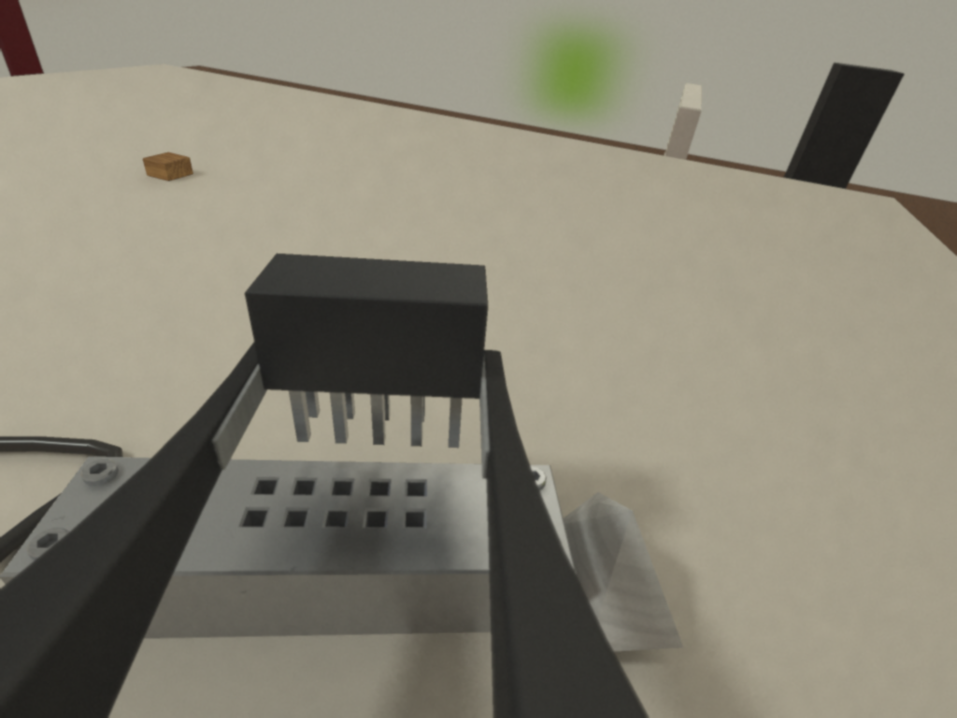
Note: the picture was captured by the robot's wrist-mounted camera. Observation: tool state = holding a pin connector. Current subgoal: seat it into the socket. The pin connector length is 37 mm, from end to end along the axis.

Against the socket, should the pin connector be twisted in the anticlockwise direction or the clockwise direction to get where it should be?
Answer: anticlockwise

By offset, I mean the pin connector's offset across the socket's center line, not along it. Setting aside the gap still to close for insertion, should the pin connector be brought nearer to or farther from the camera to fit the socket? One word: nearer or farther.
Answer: nearer

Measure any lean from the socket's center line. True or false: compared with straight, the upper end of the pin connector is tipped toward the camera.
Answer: False

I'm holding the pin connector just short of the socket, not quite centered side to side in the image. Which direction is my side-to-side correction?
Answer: Leftward.

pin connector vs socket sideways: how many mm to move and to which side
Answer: 9.8 mm, left

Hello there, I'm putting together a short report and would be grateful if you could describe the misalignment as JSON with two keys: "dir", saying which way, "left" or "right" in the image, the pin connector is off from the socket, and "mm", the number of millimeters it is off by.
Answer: {"dir": "right", "mm": 9.8}
